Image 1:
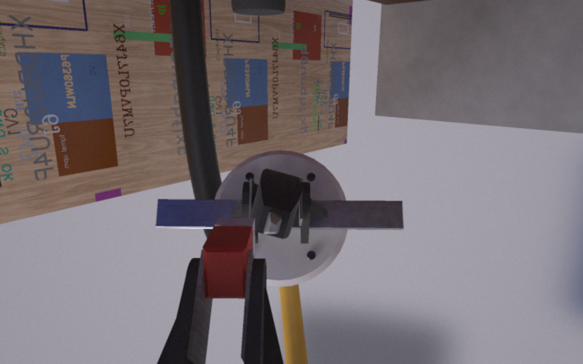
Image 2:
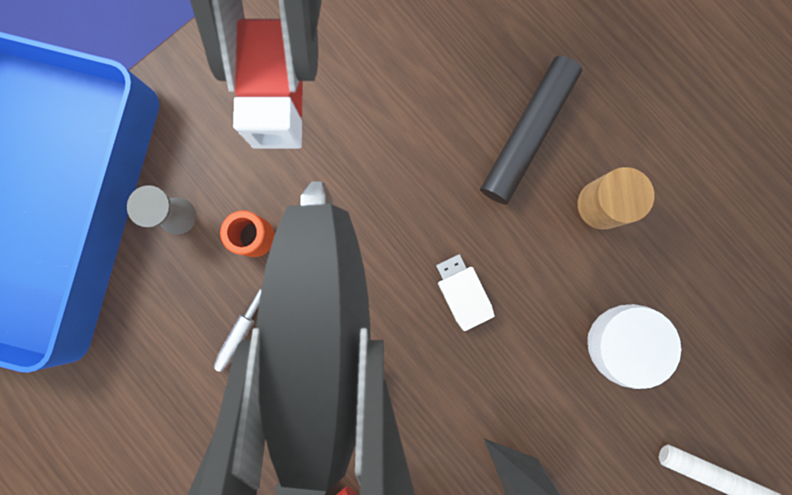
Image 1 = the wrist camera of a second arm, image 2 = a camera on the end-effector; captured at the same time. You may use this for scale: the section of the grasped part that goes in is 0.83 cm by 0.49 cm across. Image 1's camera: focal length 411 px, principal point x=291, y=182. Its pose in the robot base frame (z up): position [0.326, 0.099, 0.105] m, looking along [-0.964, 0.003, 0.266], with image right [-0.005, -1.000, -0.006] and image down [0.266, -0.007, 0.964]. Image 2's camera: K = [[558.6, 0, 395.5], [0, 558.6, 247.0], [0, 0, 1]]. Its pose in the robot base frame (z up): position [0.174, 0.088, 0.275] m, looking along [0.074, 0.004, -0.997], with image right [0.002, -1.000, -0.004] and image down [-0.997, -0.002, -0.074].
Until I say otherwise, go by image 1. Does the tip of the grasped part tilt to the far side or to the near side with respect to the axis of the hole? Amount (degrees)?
0.0°

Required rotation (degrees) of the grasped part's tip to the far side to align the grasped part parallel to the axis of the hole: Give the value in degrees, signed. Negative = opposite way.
0.0

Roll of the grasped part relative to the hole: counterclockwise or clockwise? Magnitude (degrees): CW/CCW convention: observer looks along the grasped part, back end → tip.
15.1° counterclockwise

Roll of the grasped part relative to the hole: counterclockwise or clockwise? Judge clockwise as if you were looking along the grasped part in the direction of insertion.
Counterclockwise

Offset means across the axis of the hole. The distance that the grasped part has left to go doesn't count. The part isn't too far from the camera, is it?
No, it isn't.

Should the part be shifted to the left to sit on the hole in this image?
Yes

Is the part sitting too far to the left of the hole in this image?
No
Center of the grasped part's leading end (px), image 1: x=272, y=227
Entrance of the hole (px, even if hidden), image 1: x=237, y=239
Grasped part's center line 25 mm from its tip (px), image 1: x=275, y=205
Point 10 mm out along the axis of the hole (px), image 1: x=241, y=228
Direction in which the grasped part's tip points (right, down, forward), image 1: [0.00, 0.24, -0.97]
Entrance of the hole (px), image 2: x=269, y=139
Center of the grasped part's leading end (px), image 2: x=318, y=183
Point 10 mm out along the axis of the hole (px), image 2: x=268, y=185
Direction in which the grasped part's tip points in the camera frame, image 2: [0.00, -1.00, 0.10]
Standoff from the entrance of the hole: 9.3 mm
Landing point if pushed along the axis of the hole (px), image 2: x=319, y=140
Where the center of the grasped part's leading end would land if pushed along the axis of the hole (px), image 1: x=271, y=238
